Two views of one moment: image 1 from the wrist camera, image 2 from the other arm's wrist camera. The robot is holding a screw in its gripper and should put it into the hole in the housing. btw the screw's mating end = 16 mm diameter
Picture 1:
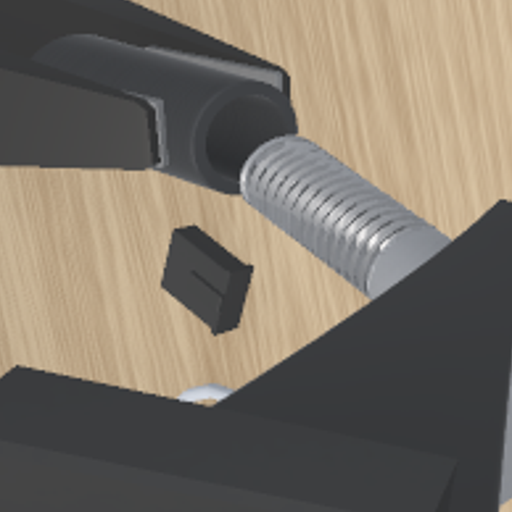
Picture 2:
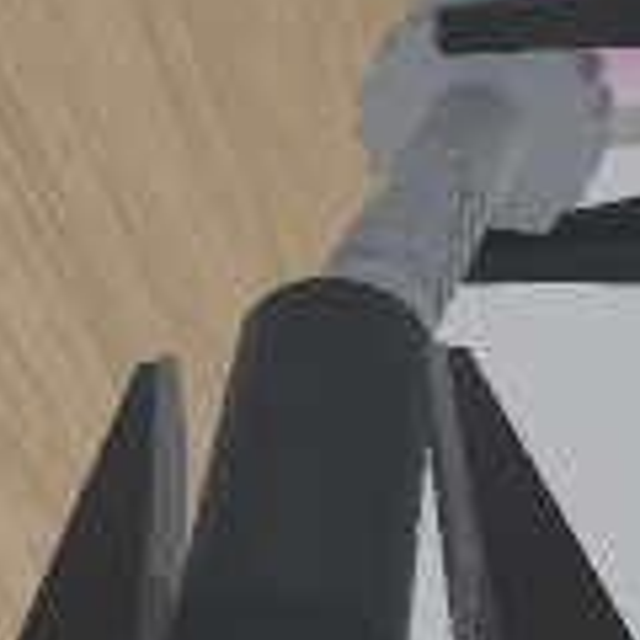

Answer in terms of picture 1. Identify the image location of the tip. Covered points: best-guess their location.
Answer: [280, 171]
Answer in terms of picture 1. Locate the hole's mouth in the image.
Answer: [248, 138]
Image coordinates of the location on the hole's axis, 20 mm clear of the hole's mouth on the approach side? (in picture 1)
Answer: [328, 163]
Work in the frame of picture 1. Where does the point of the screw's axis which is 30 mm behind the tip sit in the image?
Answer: [382, 247]
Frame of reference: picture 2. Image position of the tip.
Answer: [367, 320]
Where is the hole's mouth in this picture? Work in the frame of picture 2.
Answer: [336, 355]
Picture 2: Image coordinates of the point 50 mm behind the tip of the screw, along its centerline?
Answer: [458, 162]
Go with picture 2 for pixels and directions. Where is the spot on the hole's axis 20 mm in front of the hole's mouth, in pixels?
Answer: [353, 252]
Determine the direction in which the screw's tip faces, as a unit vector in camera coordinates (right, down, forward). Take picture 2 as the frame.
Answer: [-0.33, 0.45, -0.83]
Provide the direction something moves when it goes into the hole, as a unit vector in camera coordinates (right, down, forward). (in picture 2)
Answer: [-0.15, 0.61, -0.78]
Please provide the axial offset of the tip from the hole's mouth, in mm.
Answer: 10.9 mm
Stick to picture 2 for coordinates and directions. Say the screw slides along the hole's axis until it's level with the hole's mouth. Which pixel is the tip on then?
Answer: [359, 378]
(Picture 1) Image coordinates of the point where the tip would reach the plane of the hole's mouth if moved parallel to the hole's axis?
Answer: [237, 158]
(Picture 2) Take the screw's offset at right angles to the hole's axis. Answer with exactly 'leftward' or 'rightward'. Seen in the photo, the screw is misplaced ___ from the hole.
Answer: rightward
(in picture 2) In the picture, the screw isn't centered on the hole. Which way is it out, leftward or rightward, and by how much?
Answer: Rightward, 3.0 mm
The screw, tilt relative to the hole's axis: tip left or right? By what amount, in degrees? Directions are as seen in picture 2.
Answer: left, 11°
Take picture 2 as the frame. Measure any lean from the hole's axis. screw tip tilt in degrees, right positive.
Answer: -11
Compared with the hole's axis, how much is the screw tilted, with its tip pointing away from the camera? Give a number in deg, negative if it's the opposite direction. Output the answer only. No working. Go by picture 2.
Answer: -8
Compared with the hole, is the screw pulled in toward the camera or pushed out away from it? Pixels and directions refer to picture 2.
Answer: Pushed out
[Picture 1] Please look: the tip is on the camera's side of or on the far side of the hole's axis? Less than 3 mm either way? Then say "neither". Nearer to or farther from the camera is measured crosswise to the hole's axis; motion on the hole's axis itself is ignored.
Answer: neither
